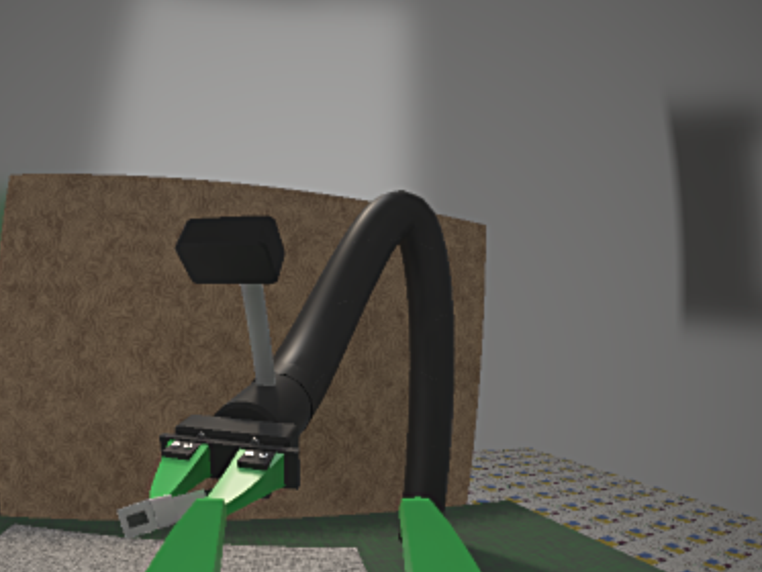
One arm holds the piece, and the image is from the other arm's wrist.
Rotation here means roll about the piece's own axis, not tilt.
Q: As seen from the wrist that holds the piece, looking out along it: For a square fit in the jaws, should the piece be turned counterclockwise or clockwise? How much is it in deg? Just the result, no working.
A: Counterclockwise, 25.9°
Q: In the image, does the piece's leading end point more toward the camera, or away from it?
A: Toward
